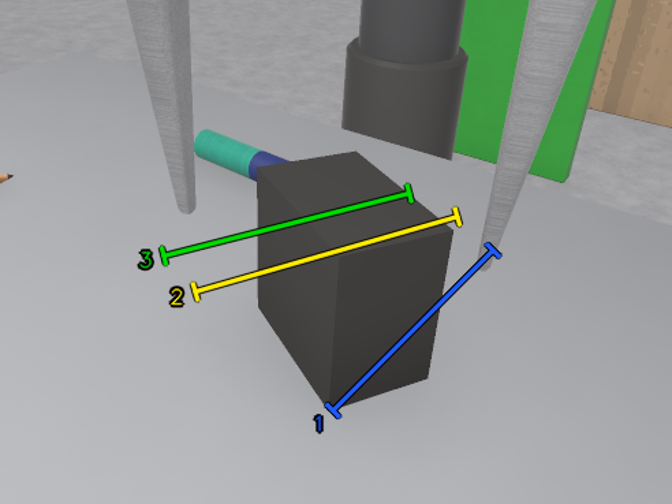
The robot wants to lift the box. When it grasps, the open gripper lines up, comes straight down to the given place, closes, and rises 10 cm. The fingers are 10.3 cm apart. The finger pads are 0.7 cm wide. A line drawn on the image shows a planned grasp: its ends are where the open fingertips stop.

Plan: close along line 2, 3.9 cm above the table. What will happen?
It's held firmly, and lifts cleanly.
